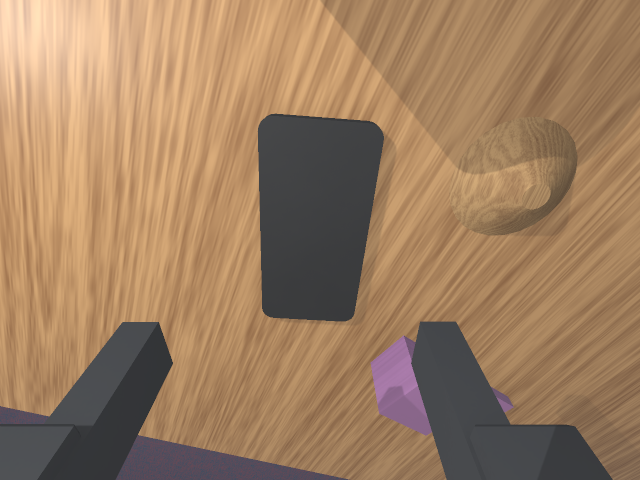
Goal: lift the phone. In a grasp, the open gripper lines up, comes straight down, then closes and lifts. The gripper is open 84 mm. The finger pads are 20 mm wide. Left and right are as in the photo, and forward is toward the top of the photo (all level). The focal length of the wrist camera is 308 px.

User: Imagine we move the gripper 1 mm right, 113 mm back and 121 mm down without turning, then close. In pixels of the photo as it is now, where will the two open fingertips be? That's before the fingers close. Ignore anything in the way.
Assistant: (261, 324) and (358, 324)

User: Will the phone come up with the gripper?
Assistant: No.
